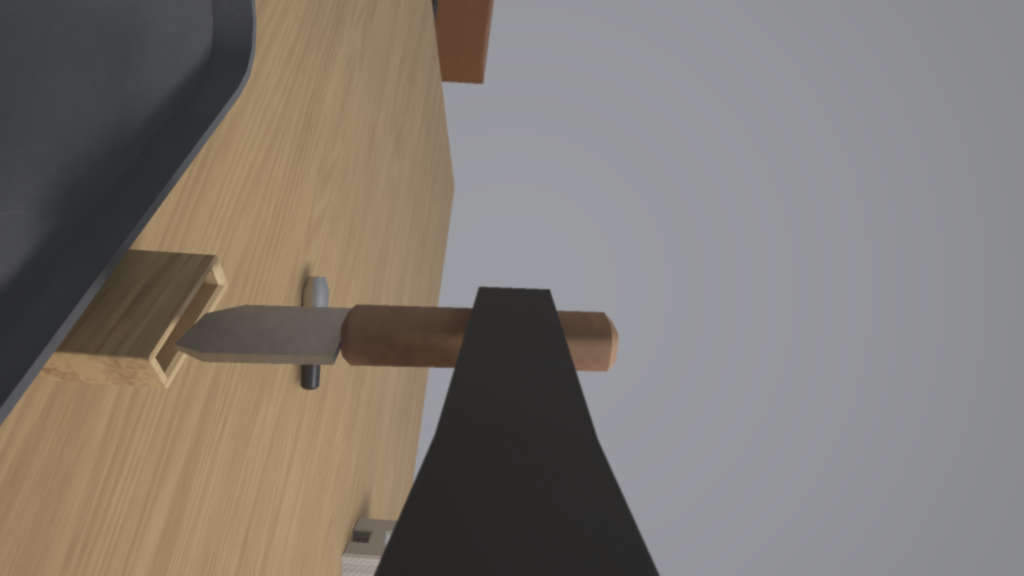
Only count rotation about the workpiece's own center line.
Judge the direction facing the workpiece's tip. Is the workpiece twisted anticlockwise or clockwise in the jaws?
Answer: anticlockwise
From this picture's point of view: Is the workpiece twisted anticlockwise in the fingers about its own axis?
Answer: no
